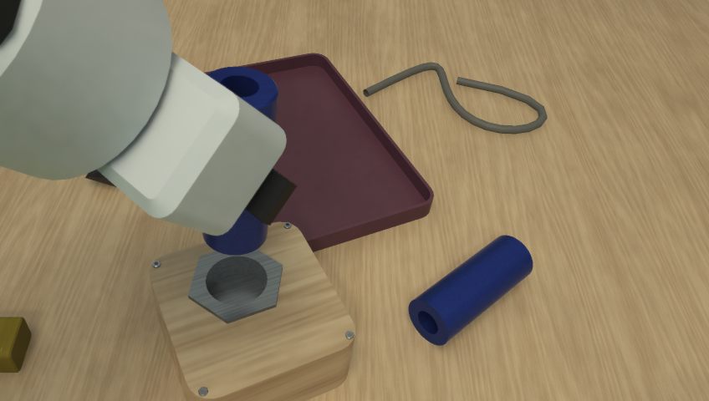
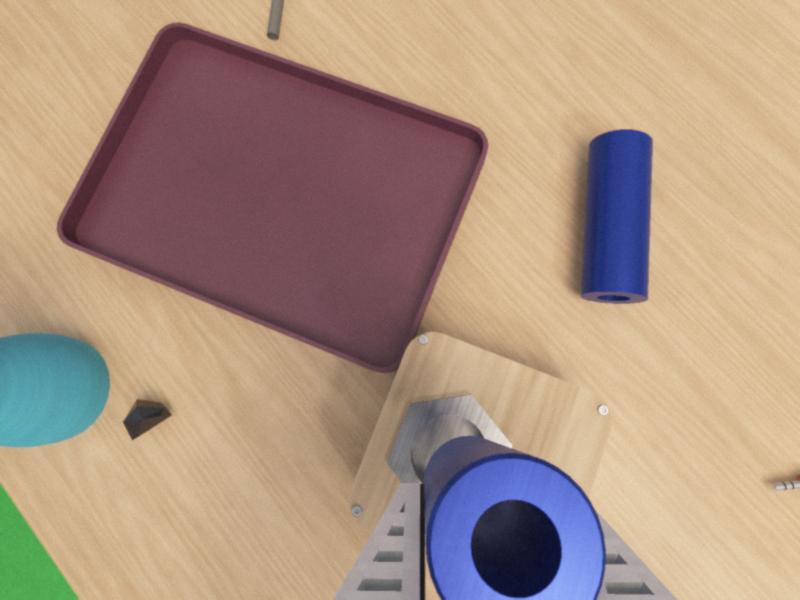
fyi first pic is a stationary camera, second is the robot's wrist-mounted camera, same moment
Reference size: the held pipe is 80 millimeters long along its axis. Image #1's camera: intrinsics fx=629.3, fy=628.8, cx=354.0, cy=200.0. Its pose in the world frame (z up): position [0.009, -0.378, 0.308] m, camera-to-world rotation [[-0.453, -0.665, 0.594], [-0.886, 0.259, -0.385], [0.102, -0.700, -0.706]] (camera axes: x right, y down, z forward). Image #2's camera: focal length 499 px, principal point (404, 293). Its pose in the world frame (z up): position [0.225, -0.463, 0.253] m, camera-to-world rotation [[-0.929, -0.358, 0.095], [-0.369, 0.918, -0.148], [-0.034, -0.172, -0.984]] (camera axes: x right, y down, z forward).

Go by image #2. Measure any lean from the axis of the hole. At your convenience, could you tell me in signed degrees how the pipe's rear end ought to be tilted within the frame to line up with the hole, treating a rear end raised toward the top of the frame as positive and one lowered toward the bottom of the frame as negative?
-4°
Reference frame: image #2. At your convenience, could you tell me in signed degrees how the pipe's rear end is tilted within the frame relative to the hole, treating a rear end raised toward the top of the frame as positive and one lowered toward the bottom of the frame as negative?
+4°
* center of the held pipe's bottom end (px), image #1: (235, 231)
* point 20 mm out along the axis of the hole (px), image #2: (452, 462)
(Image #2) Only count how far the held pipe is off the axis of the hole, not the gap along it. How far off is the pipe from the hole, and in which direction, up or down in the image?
3 mm down
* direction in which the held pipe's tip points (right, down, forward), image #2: [0.03, 0.24, 0.97]
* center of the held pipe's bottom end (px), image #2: (470, 484)
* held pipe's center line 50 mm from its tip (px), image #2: (491, 513)
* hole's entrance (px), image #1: (236, 279)
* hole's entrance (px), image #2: (449, 454)
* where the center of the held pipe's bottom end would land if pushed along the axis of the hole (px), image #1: (237, 287)
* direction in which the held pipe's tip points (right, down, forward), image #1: [-0.15, 0.73, 0.67]
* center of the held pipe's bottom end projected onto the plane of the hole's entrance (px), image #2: (460, 462)
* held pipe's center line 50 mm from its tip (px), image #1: (237, 147)
